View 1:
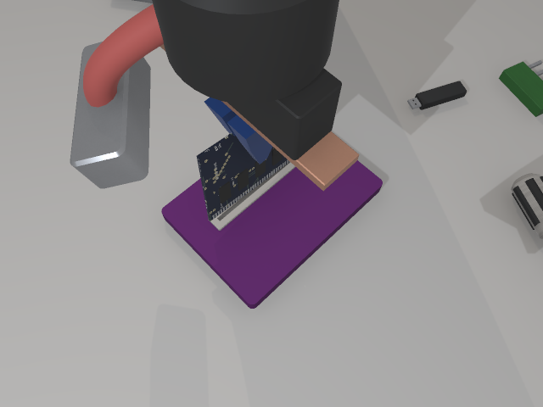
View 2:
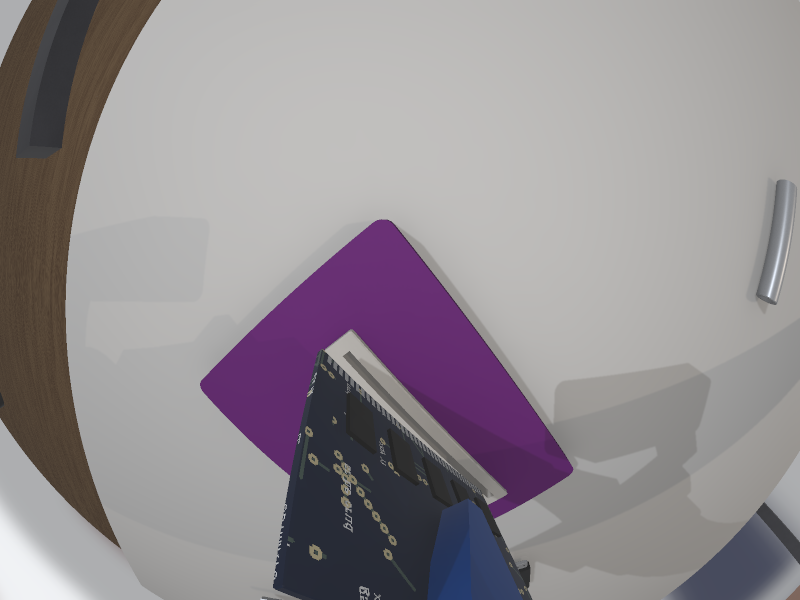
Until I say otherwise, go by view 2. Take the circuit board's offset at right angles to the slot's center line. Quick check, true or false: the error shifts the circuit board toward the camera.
True
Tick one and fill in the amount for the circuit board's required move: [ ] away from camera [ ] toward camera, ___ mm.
Away from camera, 5.6 mm
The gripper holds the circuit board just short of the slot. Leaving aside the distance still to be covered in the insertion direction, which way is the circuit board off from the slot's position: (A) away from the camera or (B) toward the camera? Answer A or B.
B
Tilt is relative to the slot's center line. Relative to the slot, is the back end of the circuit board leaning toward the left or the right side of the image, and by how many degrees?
Toward the right side, 9 degrees
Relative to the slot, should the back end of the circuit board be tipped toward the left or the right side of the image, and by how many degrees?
Toward the left side, 9 degrees
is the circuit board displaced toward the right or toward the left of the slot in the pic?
toward the left
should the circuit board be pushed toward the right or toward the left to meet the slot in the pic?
toward the right
